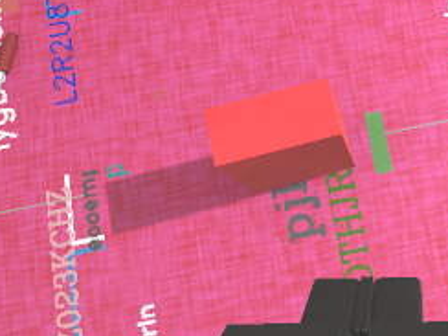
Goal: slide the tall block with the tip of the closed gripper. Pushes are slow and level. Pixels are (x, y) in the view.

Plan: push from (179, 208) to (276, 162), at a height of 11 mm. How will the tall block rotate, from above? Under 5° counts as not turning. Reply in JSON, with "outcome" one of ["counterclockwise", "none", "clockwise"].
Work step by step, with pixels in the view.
In the view, it goes mostly right.
The center of mass is at (287, 141). Projected to the push's height, it's at (296, 152).
The push's line passes through the center of mass.
Pushing right, through the center of mass, slides it with almost no turn.
Answer: {"outcome": "none"}
